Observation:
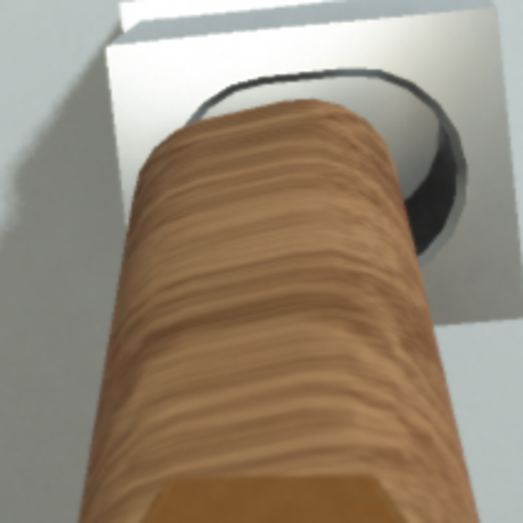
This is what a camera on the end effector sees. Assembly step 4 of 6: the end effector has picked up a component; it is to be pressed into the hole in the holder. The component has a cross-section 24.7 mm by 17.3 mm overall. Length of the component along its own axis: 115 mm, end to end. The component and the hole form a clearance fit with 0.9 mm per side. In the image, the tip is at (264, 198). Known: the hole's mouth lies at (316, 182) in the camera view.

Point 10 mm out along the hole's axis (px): (315, 198)
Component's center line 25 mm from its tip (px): (267, 292)

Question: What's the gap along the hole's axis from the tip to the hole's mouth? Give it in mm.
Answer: Can't tell exactly when looking along the axis: roughly 0 to 20 mm. A look from the side would help.
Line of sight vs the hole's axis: 9°

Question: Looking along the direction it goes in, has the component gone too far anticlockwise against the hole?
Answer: Yes

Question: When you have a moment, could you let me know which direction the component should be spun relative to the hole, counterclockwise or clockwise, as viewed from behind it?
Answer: Clockwise
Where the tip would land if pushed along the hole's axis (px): (266, 190)

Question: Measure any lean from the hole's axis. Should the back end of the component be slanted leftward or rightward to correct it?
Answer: It should be slanted leftward.

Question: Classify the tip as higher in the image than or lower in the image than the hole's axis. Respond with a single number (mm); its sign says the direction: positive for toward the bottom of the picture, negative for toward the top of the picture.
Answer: 0.9

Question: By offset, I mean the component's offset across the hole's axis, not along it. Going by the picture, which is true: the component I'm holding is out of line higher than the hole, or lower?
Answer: lower
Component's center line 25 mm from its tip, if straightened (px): (255, 246)

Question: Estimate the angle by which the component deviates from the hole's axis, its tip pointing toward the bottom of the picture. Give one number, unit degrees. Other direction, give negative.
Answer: -9

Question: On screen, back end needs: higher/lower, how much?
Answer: Higher, 9°
